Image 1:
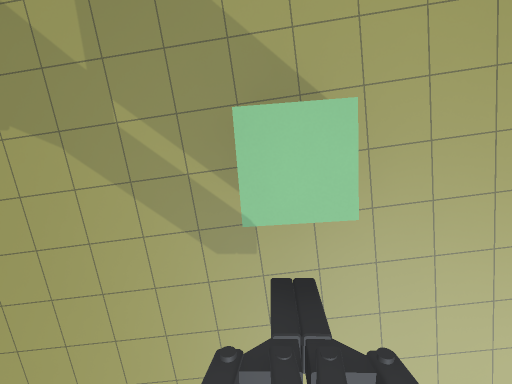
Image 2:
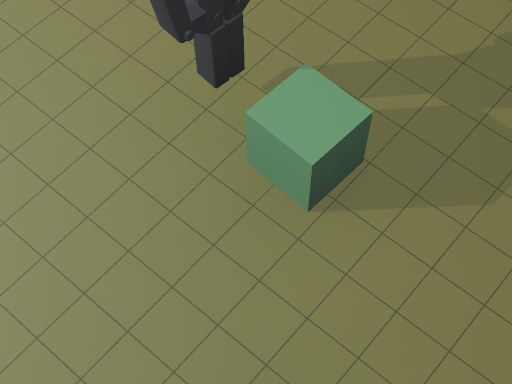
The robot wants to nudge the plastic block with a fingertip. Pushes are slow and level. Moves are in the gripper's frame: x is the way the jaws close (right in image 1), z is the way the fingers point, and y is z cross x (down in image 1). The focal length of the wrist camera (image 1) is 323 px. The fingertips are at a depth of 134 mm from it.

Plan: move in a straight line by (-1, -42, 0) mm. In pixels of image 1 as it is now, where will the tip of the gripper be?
(290, 194)

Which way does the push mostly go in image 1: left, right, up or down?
up

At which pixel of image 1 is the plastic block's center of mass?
(292, 158)

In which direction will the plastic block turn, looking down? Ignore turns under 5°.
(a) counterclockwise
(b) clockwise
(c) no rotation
c
